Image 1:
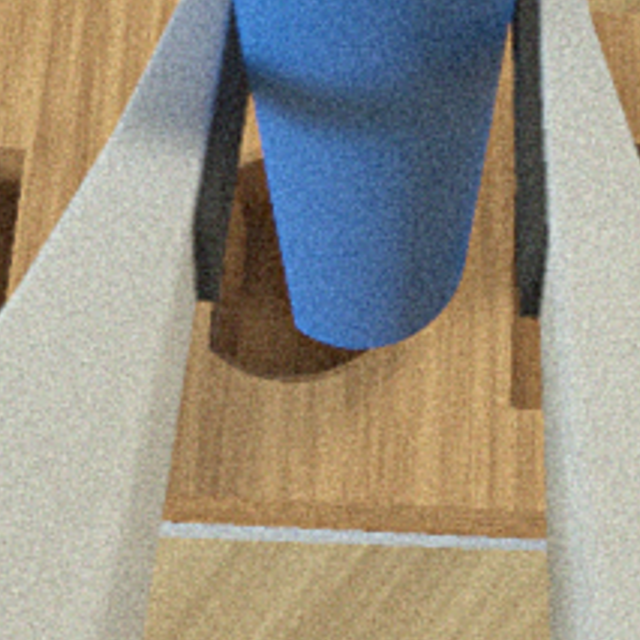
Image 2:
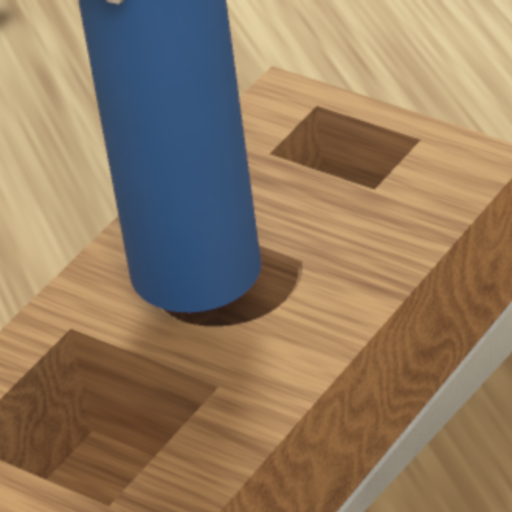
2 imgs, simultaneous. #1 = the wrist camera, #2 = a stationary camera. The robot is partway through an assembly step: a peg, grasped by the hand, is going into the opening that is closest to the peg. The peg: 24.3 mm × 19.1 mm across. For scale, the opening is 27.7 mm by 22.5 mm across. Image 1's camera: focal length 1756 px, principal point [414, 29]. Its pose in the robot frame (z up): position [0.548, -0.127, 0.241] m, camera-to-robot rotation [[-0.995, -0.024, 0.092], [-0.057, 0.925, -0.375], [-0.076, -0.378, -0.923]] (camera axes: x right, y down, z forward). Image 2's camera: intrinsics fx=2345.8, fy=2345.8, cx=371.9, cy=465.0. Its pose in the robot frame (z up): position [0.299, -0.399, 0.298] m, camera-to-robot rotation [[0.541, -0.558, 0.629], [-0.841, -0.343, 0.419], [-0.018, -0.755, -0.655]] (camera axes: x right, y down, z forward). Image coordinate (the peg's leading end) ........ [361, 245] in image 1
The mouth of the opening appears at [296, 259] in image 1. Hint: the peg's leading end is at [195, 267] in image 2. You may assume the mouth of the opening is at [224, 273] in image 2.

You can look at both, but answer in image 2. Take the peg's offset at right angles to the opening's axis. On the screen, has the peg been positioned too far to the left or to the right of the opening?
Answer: It has been positioned too far to the left.
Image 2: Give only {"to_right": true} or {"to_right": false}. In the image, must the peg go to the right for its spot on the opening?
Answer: {"to_right": true}
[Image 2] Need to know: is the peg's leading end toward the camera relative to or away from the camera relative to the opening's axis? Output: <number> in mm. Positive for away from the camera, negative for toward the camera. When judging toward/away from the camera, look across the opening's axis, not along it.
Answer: -6
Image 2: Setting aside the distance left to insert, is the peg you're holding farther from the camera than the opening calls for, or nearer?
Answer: Nearer
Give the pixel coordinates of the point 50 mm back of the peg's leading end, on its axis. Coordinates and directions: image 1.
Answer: [357, 98]
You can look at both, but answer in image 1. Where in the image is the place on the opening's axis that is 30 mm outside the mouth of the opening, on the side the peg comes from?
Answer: [284, 186]
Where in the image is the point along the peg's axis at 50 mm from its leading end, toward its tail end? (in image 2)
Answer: [159, 42]
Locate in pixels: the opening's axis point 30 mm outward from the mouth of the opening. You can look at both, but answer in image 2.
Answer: [204, 145]
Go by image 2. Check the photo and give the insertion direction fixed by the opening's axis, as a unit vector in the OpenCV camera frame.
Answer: [0.07, 0.70, 0.71]
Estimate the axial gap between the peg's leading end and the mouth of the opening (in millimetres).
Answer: 7 mm
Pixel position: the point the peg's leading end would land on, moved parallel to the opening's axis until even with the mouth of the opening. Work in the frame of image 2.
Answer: [200, 298]
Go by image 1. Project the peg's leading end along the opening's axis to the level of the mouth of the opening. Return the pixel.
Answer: [362, 261]
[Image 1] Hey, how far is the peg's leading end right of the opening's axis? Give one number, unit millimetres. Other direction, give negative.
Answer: 8
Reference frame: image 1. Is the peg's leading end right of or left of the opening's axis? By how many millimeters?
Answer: right, 8 mm
